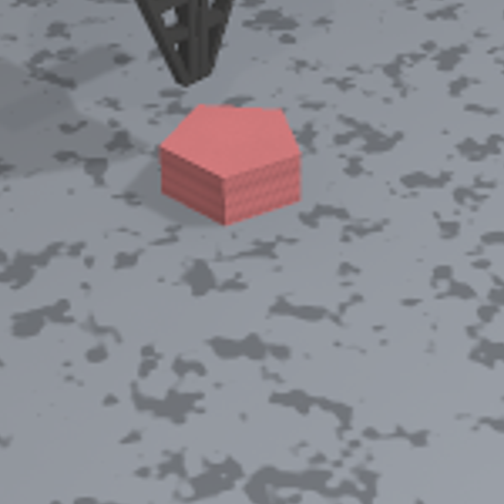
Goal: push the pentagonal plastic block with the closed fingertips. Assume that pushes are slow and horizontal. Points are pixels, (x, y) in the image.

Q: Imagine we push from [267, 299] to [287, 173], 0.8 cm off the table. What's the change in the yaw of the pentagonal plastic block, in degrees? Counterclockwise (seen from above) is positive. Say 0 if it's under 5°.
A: 19
